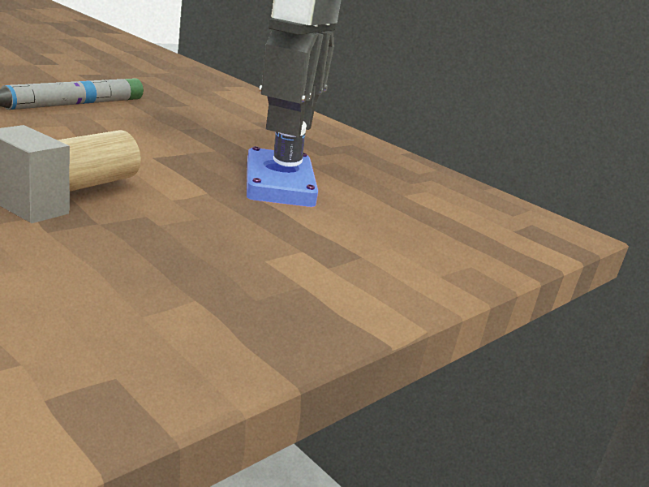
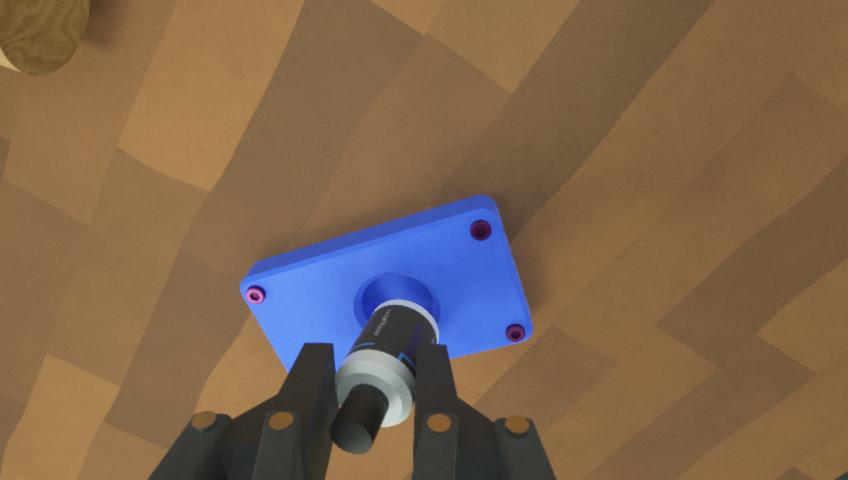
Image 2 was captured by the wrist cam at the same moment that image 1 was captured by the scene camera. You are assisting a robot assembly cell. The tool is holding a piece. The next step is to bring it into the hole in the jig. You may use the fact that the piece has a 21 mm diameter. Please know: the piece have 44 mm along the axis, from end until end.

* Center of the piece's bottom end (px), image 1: (287, 161)
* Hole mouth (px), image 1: (281, 166)
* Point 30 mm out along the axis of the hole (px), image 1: (287, 125)
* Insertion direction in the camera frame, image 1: [-0.17, 0.90, 0.41]
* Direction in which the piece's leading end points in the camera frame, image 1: [-0.11, 0.80, 0.58]
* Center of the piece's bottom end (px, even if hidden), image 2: (406, 326)
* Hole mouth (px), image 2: (396, 309)
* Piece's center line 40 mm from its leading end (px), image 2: (356, 425)
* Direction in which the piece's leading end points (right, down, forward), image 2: [0.26, -0.44, 0.86]
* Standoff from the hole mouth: 3.5 mm
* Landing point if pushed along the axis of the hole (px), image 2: (407, 318)
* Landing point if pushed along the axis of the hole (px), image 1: (287, 166)
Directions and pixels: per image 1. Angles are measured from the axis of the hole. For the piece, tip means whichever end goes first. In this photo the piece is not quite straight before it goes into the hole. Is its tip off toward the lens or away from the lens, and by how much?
Away from the lens, 11°
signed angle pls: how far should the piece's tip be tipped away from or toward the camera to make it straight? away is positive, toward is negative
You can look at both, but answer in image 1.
-11°
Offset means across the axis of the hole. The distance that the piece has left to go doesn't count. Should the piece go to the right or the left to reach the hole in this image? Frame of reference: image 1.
The left
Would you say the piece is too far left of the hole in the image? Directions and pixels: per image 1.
No
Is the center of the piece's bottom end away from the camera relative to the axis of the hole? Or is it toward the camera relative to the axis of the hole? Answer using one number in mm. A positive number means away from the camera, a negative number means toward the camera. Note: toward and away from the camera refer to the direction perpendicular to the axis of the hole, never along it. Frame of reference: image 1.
+2.3
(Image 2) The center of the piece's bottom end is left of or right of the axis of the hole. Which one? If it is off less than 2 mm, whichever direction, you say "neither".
Right
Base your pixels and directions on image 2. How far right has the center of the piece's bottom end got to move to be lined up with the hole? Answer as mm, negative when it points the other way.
-3.6
